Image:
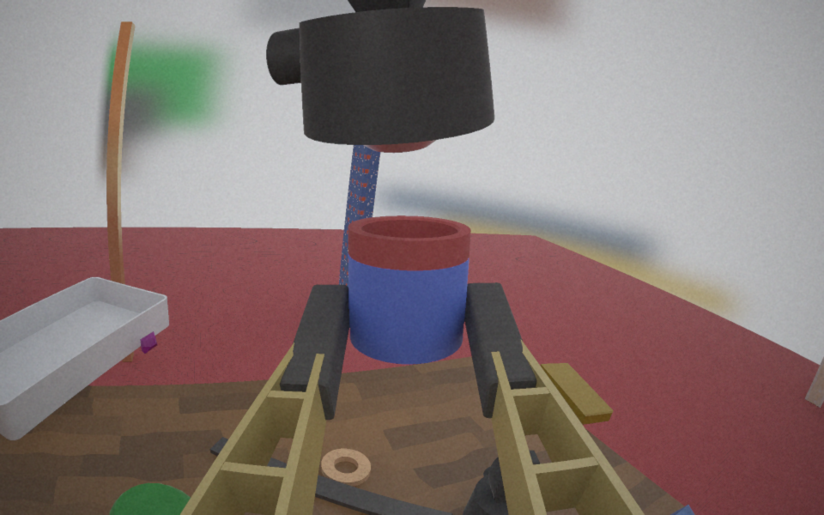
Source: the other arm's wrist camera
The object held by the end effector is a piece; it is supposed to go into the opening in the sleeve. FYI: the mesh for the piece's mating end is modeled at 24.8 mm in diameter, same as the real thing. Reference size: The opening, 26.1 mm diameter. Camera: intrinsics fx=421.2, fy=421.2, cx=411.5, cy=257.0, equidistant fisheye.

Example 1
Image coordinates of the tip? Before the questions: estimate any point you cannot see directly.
(400, 144)
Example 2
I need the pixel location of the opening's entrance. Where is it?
(409, 226)
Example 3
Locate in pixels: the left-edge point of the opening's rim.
(361, 225)
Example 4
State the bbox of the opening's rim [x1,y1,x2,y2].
[361, 217, 457, 237]
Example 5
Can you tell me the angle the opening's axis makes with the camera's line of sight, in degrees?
78°
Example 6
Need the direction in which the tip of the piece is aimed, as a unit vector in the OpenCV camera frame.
[0.06, 0.86, 0.51]
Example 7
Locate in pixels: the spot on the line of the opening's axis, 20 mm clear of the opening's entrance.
(411, 152)
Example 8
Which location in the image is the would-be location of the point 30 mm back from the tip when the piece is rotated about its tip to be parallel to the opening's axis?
(404, 23)
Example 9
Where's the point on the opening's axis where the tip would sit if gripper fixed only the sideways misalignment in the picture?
(412, 144)
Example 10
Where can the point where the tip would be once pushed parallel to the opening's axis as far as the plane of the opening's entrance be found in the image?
(398, 233)
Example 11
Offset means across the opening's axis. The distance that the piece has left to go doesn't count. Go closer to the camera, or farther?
Farther.
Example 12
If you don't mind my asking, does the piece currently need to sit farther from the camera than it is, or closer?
farther
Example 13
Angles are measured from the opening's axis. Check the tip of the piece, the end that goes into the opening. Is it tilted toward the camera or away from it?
Away from it
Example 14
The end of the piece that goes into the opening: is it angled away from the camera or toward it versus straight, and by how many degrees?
Away from the camera, 15°
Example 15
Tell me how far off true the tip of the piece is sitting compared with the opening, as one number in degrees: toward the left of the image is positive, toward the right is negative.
-5°
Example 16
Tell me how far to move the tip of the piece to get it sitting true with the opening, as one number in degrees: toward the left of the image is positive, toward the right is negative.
5°
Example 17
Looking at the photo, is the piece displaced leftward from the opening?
Yes
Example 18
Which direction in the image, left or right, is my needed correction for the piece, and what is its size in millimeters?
Right, 2.9 mm
